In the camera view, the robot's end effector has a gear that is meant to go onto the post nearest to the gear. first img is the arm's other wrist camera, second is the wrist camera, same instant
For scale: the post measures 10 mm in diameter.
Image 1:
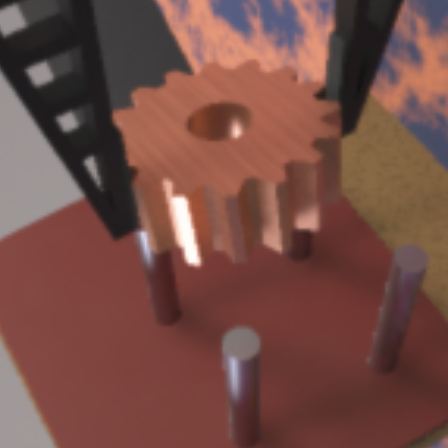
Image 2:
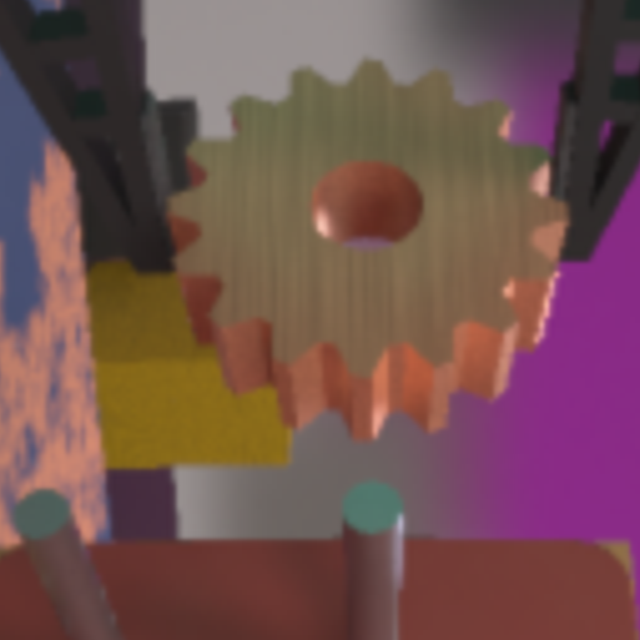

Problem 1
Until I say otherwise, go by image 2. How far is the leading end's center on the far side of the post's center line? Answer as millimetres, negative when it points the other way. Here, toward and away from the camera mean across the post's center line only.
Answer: -3.0

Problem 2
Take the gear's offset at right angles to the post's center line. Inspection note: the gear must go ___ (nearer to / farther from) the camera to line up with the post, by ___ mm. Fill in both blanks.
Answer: Farther from, 3.0 mm

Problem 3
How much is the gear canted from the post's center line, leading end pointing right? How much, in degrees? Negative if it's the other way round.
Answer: 0

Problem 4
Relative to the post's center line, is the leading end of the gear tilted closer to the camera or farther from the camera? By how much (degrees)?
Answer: Farther, 10 degrees
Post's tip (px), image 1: (241, 343)
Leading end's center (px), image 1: (230, 185)
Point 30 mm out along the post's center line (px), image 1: (238, 278)
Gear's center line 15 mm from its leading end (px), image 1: (220, 126)
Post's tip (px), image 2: (372, 507)
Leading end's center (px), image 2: (367, 279)
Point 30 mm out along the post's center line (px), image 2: (372, 398)
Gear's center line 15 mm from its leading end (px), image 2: (367, 210)
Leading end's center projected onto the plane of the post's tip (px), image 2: (368, 522)
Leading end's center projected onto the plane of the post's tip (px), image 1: (237, 333)
